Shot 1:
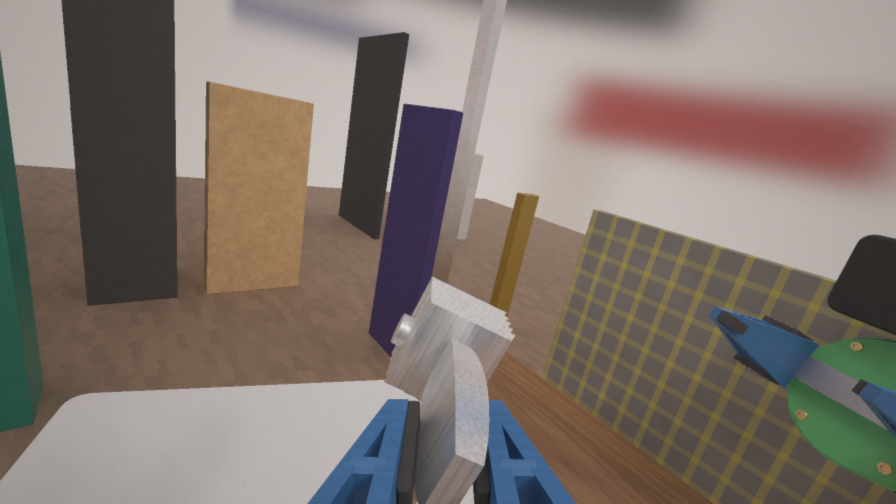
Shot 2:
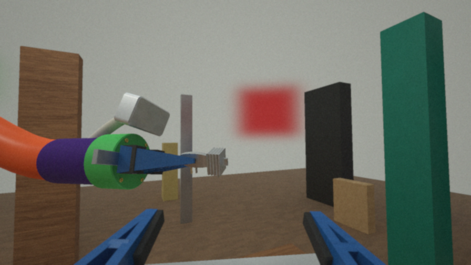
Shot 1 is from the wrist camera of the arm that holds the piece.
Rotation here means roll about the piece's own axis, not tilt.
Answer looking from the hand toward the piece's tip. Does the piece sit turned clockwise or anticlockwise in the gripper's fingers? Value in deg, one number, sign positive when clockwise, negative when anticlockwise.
26.4
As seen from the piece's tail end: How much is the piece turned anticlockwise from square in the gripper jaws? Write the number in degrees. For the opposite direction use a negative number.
-26.4
